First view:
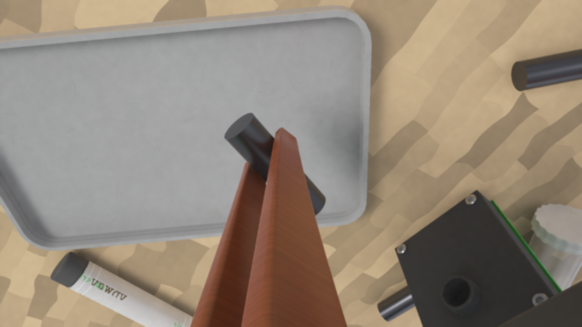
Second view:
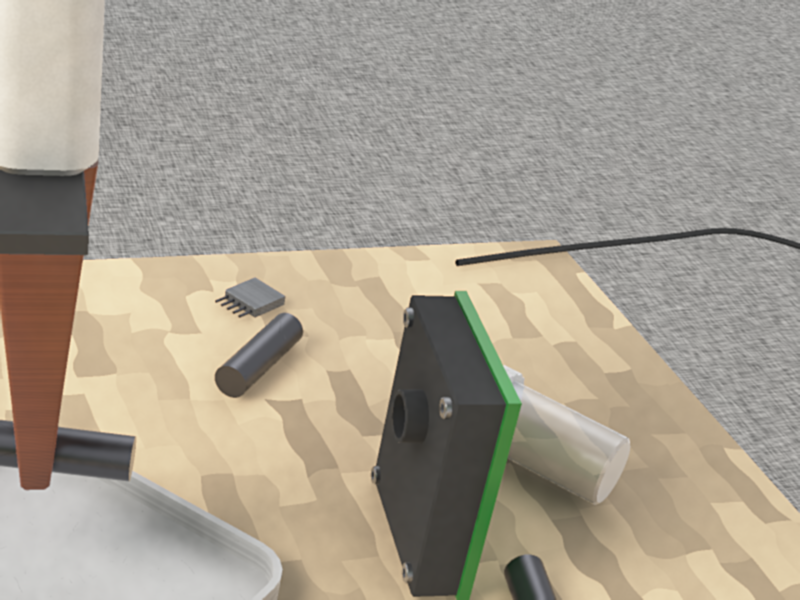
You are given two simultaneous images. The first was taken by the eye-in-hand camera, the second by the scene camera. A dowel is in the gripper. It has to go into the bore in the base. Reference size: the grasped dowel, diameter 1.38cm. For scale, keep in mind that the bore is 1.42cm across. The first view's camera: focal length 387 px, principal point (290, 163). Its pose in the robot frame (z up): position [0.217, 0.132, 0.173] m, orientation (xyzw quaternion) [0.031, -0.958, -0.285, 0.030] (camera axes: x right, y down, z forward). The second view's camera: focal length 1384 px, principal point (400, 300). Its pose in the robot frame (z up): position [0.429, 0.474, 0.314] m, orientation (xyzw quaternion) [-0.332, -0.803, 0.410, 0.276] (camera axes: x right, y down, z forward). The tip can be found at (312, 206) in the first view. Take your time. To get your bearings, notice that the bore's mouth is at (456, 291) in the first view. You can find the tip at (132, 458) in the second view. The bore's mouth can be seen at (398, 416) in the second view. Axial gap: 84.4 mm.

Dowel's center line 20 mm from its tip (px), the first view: (283, 175)
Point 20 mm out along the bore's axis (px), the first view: (430, 273)
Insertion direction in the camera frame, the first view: [0.74, 0.54, 0.39]
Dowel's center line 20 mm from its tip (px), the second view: (65, 450)
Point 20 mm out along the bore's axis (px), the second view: (338, 416)
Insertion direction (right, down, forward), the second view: [0.96, 0.03, 0.28]
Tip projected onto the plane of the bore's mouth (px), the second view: (401, 456)
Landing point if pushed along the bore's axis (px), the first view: (432, 289)
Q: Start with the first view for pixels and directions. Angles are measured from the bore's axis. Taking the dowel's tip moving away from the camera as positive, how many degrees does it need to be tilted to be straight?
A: -5°
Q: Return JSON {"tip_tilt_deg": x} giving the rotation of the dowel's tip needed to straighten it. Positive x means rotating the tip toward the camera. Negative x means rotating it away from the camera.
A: {"tip_tilt_deg": 5}
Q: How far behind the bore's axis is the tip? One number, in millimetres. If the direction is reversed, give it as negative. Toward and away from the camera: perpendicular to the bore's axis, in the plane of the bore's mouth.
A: +12.1
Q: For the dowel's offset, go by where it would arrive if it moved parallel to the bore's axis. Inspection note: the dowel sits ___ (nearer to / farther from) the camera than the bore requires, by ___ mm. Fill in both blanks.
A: Farther from, 12.1 mm
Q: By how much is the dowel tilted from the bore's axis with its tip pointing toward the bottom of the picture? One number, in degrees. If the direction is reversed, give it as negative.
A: +11
